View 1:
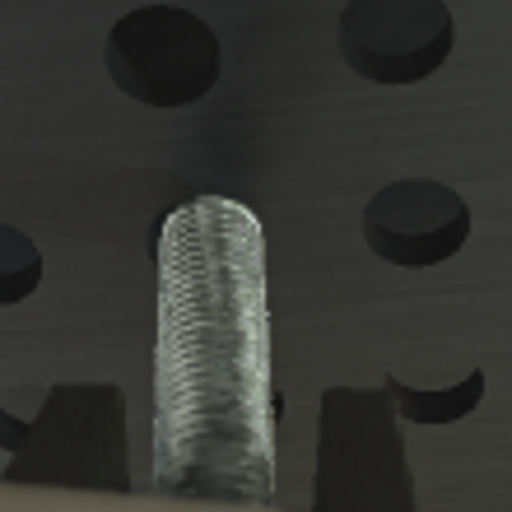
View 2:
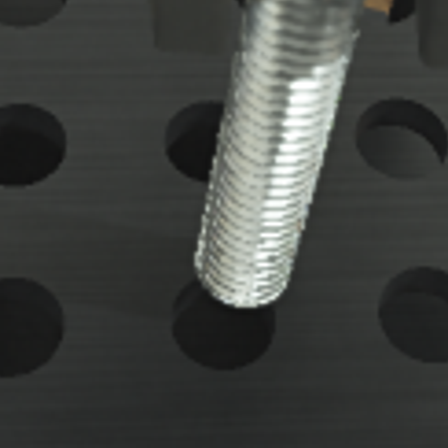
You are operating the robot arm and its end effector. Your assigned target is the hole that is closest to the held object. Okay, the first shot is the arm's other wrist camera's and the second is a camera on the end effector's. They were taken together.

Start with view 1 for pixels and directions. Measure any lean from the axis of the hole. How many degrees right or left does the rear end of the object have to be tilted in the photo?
3° left.
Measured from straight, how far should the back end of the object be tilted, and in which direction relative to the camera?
5°, away from the camera
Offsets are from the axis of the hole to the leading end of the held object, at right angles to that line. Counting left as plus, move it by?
0.8 mm
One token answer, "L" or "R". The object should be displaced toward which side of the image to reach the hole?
L
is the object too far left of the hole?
no
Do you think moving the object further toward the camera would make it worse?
Yes
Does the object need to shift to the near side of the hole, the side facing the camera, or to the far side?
far
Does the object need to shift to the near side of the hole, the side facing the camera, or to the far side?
far
